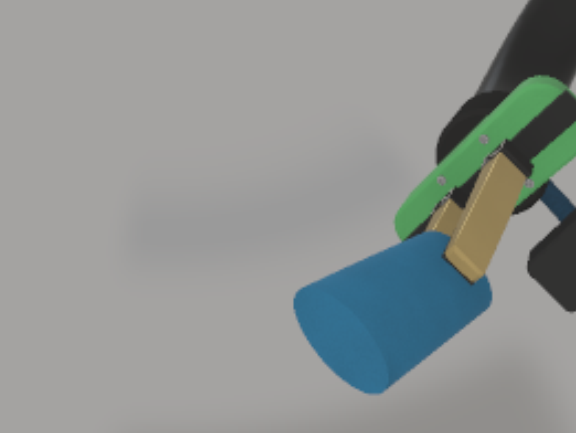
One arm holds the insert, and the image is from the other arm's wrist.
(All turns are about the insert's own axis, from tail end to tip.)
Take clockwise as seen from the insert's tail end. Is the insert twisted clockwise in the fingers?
yes
